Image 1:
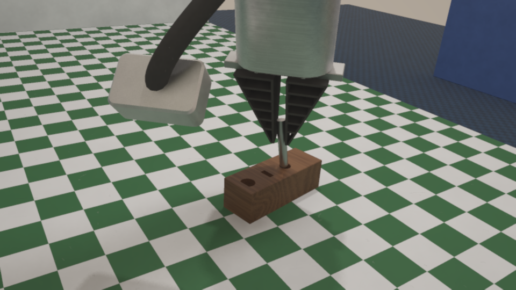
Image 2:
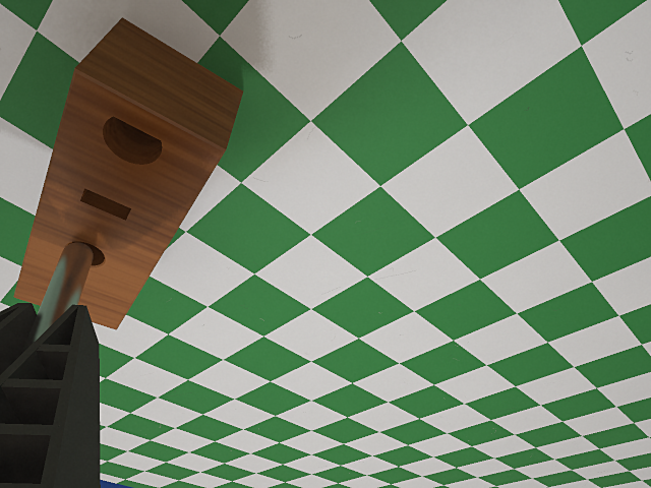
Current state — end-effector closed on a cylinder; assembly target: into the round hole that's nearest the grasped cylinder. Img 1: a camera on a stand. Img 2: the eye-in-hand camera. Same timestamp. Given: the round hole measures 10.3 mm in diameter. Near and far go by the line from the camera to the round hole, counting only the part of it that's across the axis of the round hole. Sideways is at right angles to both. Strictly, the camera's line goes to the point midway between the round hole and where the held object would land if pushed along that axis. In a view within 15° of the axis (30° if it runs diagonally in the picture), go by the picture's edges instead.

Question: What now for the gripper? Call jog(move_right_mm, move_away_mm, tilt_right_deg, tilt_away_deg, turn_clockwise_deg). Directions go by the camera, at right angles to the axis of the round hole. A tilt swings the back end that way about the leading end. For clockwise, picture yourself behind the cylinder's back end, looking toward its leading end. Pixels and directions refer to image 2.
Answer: jog(1.9, 3.1, -6, 5, 0)
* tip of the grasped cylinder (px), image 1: (284,167)
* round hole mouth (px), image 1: (285,165)
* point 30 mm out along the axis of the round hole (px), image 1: (287,134)
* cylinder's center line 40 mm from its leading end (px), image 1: (281,125)
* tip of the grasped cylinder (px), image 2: (81,246)
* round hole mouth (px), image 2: (85,255)
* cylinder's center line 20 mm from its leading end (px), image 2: (60,302)
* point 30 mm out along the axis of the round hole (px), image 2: (36,345)
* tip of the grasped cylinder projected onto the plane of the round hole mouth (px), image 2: (81,246)
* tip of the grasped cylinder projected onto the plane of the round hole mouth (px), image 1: (284,167)
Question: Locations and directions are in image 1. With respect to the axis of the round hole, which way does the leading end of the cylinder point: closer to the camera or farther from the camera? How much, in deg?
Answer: 0 degrees
